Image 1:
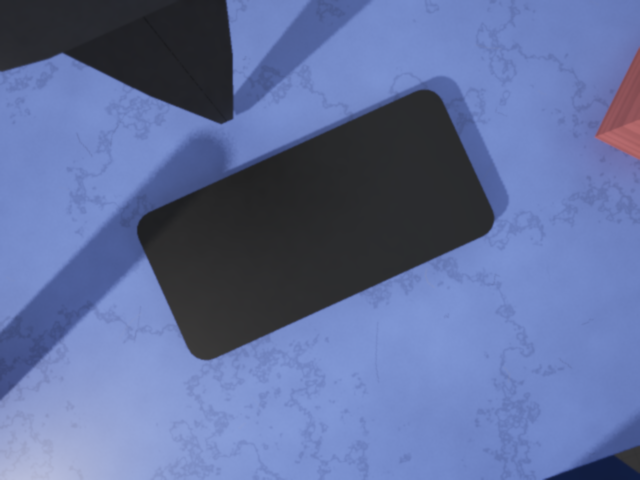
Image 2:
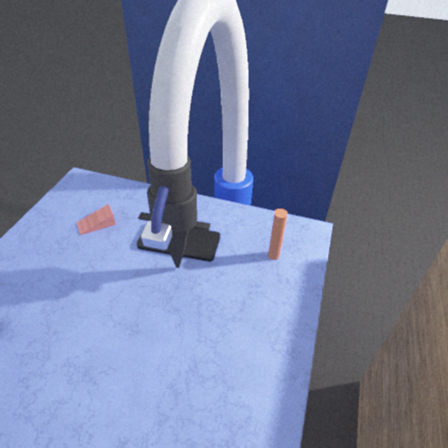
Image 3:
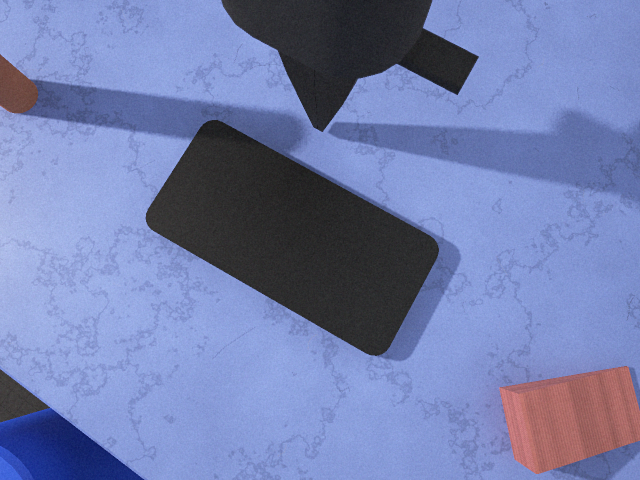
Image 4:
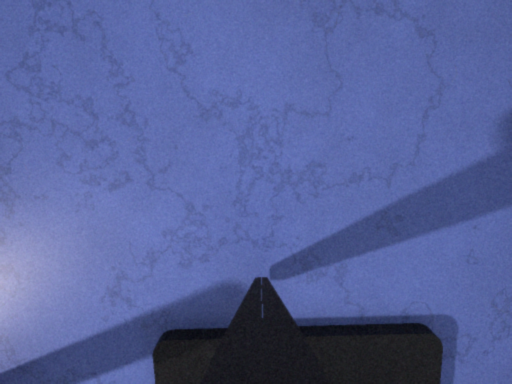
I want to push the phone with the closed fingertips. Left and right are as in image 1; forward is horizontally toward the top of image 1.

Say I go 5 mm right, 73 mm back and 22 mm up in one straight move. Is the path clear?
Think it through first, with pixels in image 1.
Path of the gripper's tip: (224, 114) to (223, 271)
Height above the table: 5 mm to 27 mm
Nothing is in the way.
Answer: Yes
